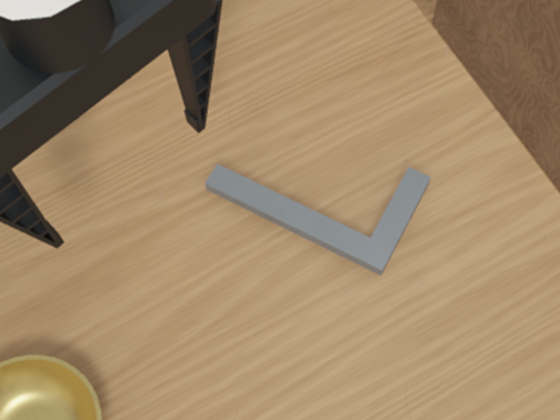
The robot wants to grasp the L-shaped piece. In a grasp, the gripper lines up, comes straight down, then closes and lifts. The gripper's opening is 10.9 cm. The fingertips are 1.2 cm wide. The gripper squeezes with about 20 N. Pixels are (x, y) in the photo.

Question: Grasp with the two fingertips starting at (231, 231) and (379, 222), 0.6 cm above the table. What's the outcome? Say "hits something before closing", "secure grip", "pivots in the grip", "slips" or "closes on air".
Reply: hits something before closing
